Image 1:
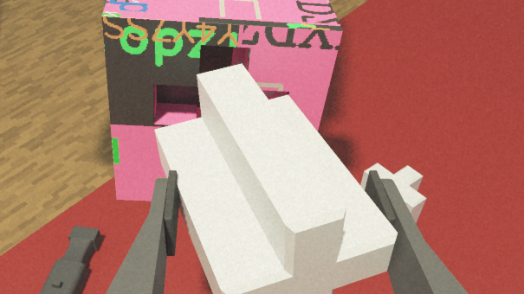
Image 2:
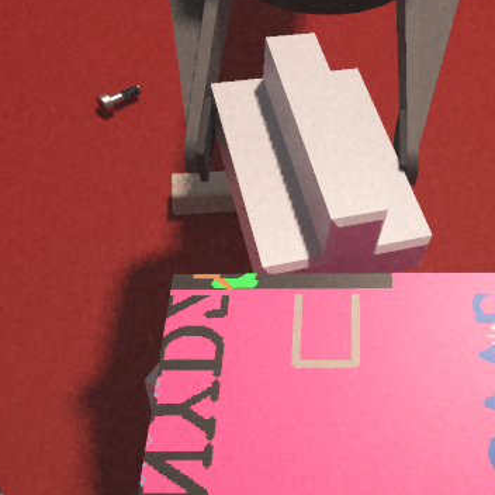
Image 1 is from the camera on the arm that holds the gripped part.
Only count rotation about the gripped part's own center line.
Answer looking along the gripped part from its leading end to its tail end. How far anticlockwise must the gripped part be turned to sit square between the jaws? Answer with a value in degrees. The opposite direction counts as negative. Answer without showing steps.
+4

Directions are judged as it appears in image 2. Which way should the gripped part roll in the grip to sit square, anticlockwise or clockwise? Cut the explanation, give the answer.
anticlockwise
